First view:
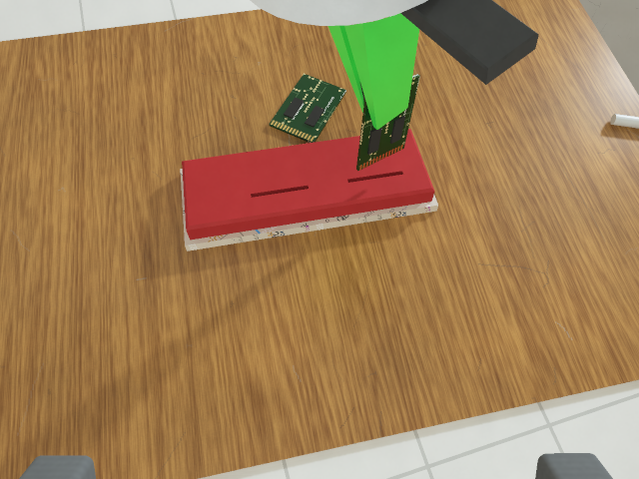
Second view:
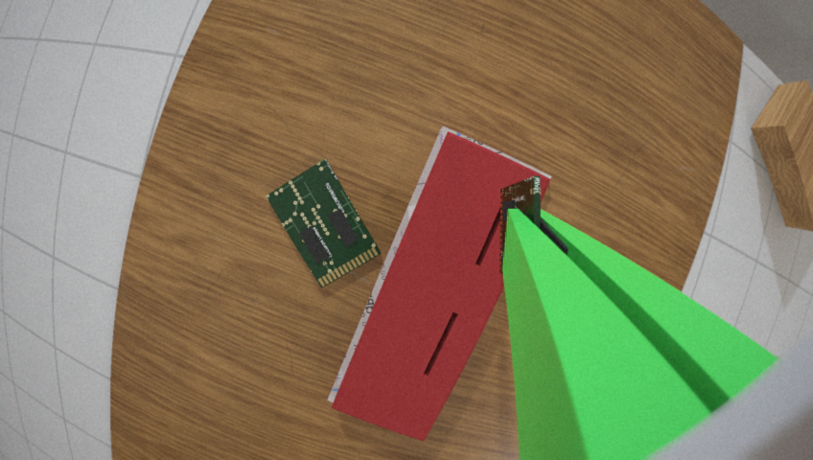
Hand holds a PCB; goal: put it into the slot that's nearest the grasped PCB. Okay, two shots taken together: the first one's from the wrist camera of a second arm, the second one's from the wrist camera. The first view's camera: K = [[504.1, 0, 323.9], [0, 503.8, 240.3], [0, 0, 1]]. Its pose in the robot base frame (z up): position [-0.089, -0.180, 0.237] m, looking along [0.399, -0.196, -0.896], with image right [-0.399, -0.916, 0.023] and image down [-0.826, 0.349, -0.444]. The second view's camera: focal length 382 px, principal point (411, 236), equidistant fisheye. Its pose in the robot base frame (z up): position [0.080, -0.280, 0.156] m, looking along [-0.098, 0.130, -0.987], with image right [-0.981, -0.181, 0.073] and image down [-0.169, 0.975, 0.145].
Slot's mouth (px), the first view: (375, 176)
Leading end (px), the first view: (380, 158)
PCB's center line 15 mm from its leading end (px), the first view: (384, 136)
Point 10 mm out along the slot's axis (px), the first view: (377, 164)
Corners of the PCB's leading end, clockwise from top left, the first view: (356, 169), (402, 147), (404, 148), (358, 171)
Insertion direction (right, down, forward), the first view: [-0.01, 0.52, 0.85]
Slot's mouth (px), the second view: (493, 230)
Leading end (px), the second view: (502, 230)
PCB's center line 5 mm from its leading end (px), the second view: (504, 231)
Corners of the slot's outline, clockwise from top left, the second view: (505, 193), (510, 196), (480, 266), (474, 264)
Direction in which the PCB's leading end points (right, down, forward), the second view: [0.05, -0.05, 1.00]
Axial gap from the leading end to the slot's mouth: 13.9 mm
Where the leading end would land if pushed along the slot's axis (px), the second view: (494, 227)
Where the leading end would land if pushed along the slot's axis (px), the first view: (377, 176)

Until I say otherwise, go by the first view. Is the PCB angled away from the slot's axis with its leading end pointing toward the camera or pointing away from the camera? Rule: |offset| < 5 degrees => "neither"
neither

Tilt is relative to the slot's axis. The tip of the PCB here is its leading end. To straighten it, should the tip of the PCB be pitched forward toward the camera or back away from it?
The tip should be pitched back away from the camera.

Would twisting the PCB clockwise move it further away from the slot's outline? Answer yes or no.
No

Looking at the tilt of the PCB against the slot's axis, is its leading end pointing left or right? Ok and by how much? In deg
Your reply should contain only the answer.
1 degree left

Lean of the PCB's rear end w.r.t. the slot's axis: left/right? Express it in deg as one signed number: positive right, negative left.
1

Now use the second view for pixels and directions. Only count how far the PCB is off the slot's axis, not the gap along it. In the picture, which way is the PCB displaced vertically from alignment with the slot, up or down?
Up

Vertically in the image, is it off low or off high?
High
